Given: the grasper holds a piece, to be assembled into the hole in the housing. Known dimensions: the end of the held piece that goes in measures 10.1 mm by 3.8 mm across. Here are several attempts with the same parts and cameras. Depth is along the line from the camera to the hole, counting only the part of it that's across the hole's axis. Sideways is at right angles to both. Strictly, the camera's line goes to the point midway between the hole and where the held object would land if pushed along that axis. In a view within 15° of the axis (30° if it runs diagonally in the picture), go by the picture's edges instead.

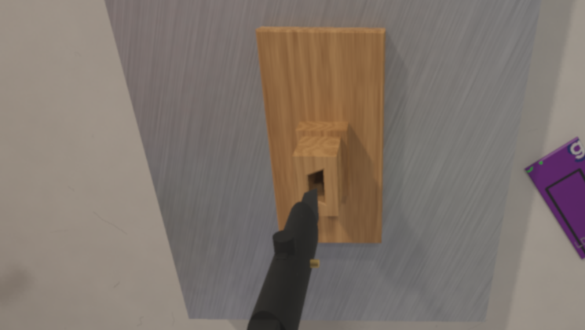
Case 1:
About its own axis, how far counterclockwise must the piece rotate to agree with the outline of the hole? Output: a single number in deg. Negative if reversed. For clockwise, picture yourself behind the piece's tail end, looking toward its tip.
0

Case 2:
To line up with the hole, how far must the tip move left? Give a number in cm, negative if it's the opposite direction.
0.00
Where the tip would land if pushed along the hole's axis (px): (316, 187)
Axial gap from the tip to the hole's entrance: 0.86 cm

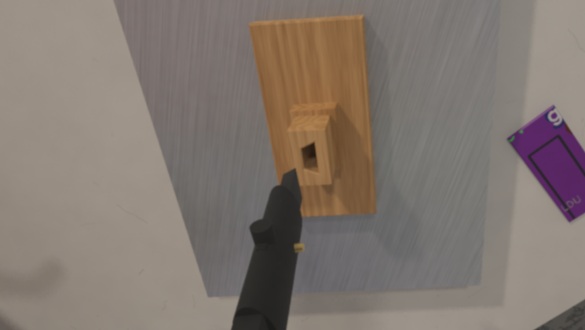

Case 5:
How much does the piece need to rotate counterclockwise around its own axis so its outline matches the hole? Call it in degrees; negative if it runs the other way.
-2

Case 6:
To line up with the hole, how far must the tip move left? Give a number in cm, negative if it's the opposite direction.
-0.23
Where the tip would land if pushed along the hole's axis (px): (308, 144)
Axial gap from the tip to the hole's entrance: 2.94 cm
